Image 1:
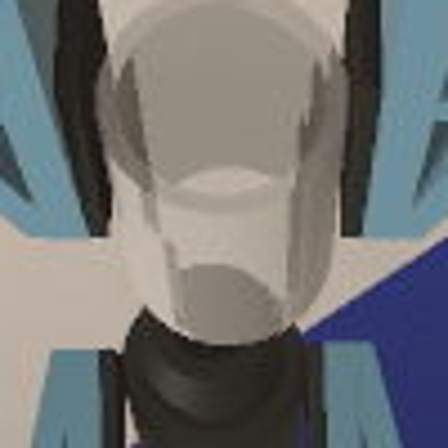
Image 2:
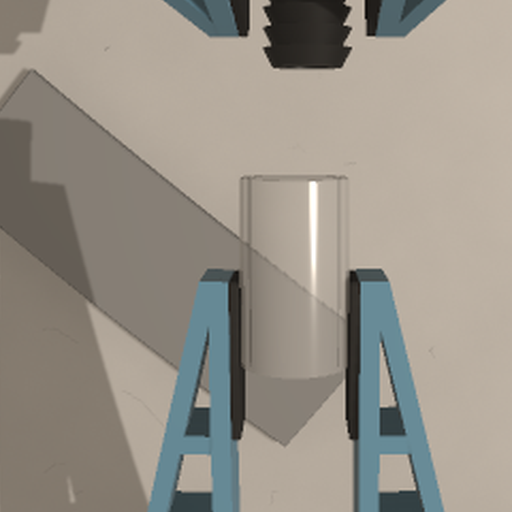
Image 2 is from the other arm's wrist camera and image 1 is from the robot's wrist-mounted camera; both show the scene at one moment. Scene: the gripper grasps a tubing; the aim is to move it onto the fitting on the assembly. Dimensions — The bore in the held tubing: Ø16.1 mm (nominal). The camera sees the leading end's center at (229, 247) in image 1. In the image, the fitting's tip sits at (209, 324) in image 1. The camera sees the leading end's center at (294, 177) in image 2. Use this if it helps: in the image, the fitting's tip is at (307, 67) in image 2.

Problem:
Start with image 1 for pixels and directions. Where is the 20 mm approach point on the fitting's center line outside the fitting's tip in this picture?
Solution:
(204, 259)
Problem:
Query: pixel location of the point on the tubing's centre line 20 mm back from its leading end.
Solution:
(225, 165)
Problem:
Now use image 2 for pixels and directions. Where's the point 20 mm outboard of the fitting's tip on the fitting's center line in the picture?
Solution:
(307, 182)
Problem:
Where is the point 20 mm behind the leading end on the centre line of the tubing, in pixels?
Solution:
(294, 289)
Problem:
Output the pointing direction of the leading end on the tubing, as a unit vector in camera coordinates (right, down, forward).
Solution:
[0.00, -1.00, 0.03]
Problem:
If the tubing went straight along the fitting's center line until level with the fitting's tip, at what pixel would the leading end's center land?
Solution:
(294, 68)
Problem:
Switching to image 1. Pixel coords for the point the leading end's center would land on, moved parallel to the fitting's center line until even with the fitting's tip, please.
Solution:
(232, 310)
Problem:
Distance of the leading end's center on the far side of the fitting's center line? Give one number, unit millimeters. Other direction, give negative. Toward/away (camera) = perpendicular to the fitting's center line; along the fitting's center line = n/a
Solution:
1.3
